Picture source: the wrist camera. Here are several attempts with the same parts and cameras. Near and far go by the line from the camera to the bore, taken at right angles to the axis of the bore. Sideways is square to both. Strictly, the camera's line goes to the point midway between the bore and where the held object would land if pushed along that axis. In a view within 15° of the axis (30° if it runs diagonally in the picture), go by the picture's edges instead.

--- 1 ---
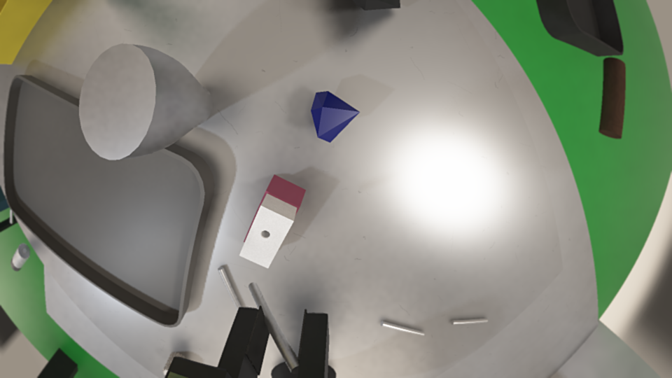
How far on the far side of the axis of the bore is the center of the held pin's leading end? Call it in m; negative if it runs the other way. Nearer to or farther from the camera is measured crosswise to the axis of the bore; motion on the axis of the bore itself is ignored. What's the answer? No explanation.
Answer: 0.0049
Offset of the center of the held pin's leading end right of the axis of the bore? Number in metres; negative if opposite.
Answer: 0.0024

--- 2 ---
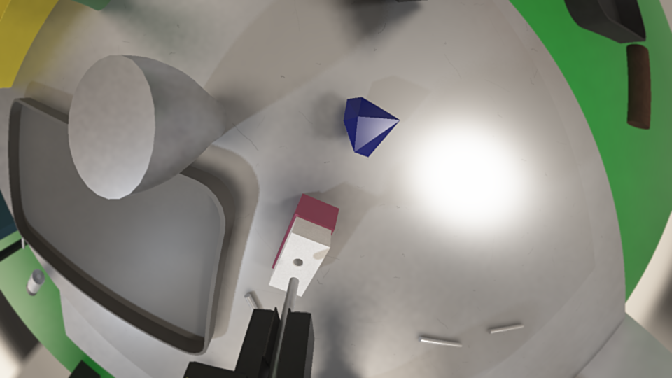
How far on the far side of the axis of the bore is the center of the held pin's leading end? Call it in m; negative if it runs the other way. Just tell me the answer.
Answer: 0.0000
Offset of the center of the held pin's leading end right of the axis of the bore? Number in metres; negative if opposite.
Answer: 0.0000

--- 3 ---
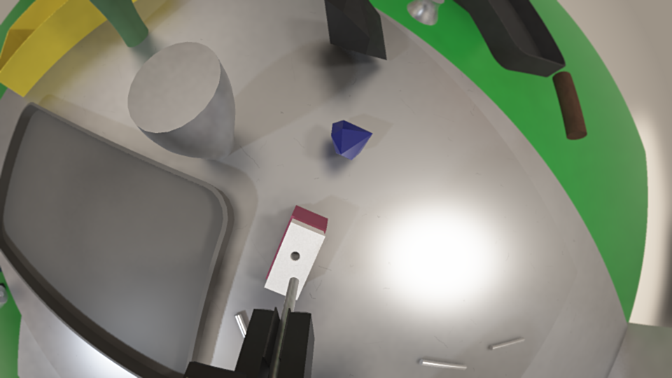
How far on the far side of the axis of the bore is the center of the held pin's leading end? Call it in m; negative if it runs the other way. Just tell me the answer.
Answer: 0.0053
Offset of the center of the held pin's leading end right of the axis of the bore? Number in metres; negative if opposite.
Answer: 0.0011

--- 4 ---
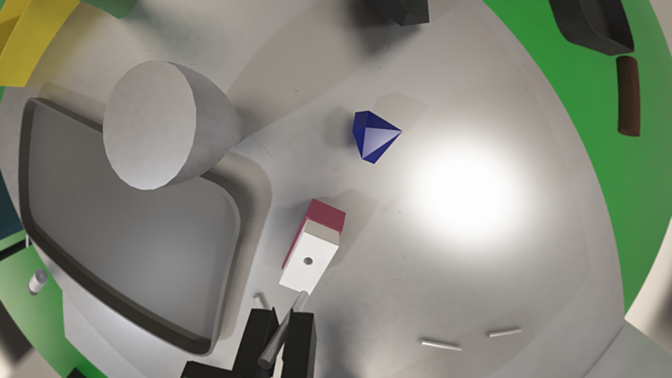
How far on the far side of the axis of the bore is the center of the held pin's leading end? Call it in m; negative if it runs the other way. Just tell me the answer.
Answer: 0.0030
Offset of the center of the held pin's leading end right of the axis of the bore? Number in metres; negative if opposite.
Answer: 0.0008

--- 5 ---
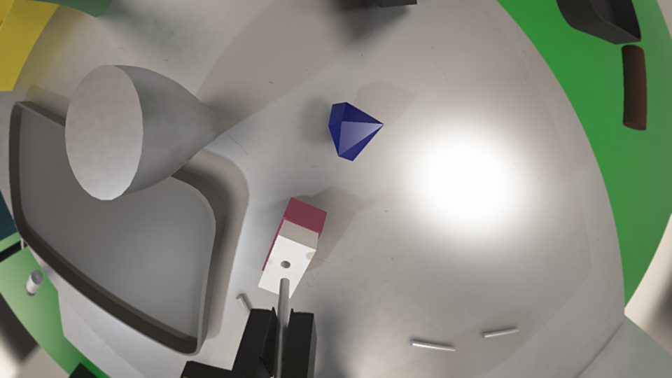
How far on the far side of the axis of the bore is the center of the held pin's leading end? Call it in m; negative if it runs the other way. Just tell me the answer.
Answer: -0.0018
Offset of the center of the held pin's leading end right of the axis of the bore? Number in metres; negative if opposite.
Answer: 0.0016

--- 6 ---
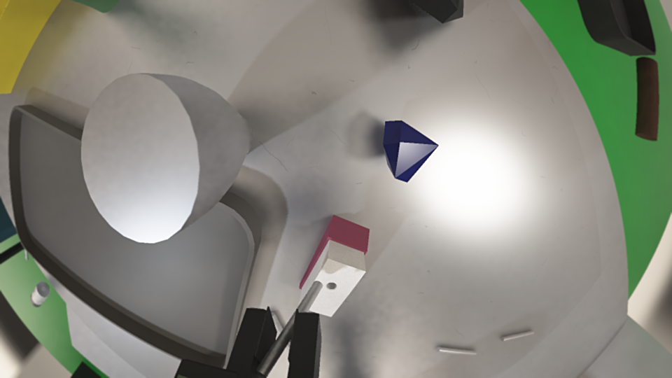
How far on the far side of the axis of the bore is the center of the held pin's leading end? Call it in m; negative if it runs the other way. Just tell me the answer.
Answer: -0.0071
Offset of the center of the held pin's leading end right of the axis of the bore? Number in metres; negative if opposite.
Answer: -0.0057
